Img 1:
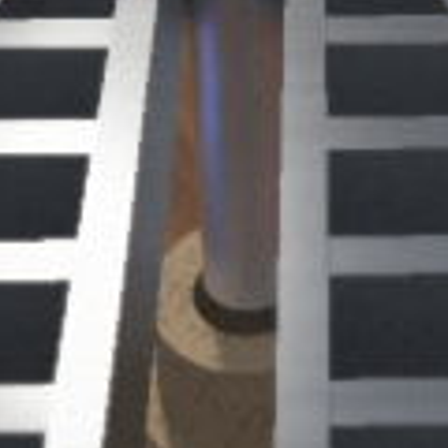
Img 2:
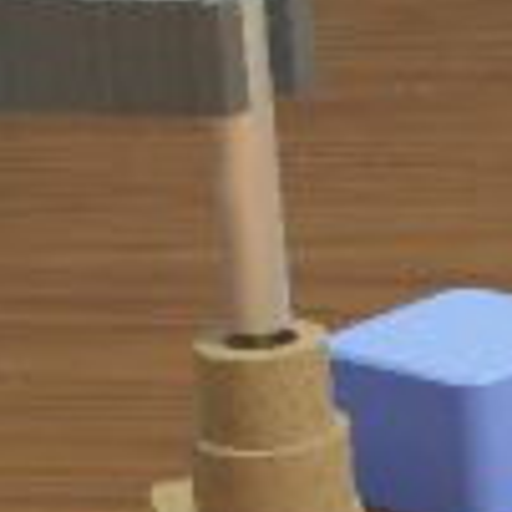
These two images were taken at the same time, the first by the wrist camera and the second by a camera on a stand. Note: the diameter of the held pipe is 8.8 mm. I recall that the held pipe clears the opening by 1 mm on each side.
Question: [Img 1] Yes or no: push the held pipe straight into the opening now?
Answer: Yes. It's lined up and straight, so slide it straight in.
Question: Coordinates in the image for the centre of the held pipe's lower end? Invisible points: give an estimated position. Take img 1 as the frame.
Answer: (249, 273)
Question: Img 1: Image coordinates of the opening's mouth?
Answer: (249, 290)
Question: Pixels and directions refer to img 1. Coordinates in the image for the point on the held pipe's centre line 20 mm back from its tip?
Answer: (243, 117)
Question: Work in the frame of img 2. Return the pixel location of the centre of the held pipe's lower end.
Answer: (259, 324)
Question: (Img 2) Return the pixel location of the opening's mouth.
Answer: (260, 338)
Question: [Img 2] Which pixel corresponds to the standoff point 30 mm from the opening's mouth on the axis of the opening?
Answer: (241, 130)
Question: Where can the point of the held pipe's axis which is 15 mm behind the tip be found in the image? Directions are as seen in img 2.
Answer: (250, 221)
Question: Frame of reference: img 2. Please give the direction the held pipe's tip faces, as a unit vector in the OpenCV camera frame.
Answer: [0.07, 0.94, 0.33]
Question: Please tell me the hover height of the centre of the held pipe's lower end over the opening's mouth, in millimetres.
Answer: 2.1
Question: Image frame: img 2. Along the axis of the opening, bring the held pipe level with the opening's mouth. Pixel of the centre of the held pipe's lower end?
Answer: (261, 339)
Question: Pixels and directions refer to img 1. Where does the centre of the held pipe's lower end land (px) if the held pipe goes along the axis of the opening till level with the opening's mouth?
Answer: (250, 288)
